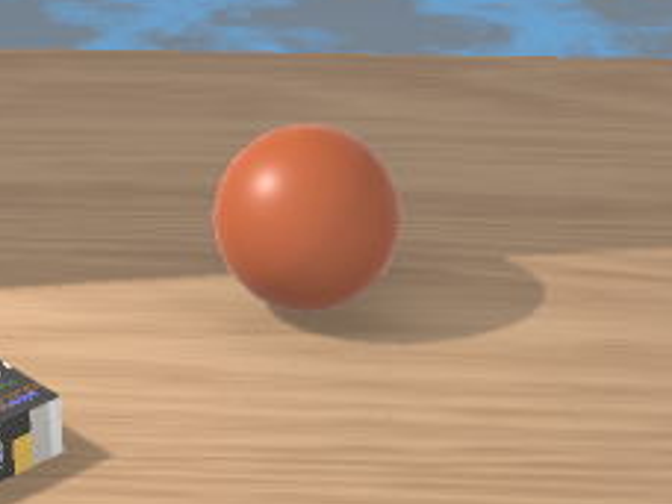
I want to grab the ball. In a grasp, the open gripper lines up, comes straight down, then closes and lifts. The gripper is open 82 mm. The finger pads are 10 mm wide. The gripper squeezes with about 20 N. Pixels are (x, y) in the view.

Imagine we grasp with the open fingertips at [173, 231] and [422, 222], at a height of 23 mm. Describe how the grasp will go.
It's held firmly, and lifts cleanly.
